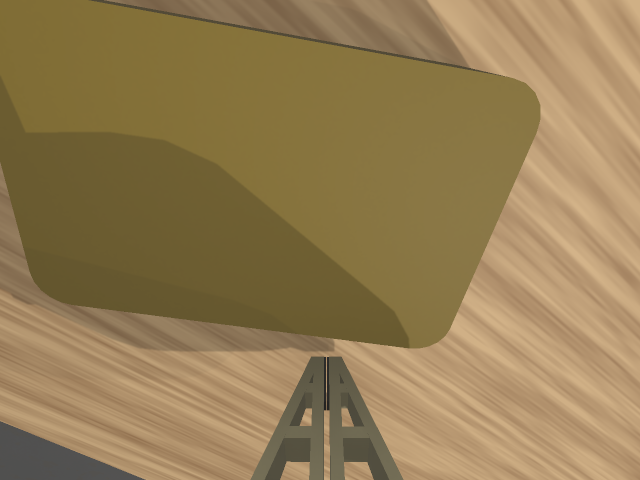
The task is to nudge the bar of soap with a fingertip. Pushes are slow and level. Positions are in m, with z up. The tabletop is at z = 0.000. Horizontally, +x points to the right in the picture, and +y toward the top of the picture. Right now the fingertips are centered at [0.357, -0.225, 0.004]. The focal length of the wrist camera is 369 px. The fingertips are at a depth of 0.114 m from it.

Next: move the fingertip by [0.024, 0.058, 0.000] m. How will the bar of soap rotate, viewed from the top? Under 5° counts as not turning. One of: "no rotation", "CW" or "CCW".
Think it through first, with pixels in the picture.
The push goes from [326, 361] to [433, 185].
In the picture, it goes mostly up.
The center of mass is at [265, 185]. Projected to the push's height, it's at [270, 172].
The push's line passes right of the center of mass.
Pushing up, right of the center of mass, turns it counterclockwise.
Answer: CCW
